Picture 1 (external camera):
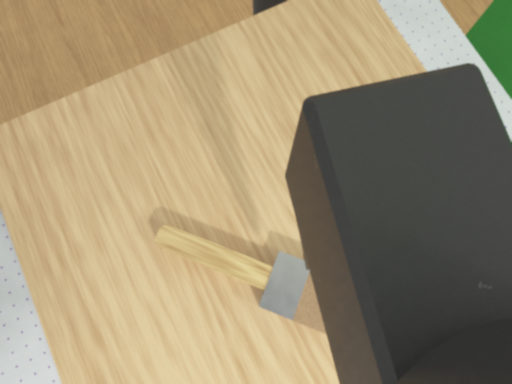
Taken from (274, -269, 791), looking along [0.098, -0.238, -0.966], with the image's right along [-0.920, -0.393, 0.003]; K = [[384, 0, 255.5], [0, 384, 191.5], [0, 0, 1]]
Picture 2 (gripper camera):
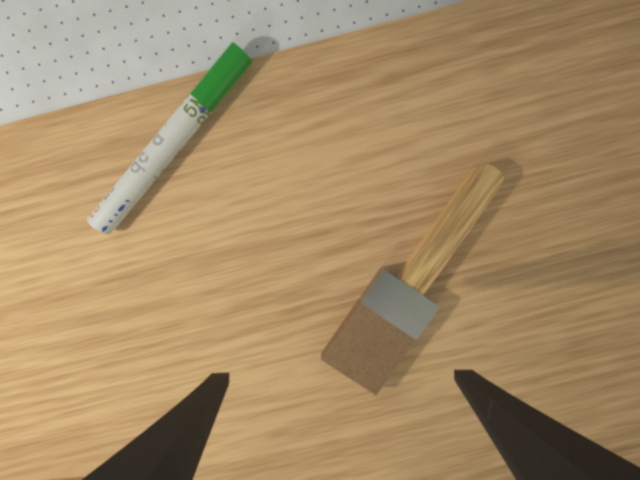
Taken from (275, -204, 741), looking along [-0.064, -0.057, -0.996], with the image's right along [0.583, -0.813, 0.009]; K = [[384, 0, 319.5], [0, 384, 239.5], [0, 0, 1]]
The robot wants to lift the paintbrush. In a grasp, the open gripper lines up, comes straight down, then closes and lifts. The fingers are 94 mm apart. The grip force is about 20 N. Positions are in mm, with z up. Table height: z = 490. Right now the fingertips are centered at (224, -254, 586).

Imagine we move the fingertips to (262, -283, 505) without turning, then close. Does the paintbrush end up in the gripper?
No.

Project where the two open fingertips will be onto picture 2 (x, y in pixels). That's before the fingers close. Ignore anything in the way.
(331, 298) and (481, 296)

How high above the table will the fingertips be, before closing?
15 mm

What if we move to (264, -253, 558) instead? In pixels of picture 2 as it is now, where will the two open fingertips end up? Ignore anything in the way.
(287, 284) and (481, 282)

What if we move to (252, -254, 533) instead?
(279, 295) and (449, 293)

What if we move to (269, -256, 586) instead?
(294, 294) and (523, 291)

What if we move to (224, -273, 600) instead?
(260, 420) and (505, 416)

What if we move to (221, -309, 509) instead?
(327, 376) and (477, 374)

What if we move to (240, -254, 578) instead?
(254, 340) and (469, 338)

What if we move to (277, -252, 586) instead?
(297, 272) and (526, 269)

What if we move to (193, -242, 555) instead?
(189, 385) and (376, 383)
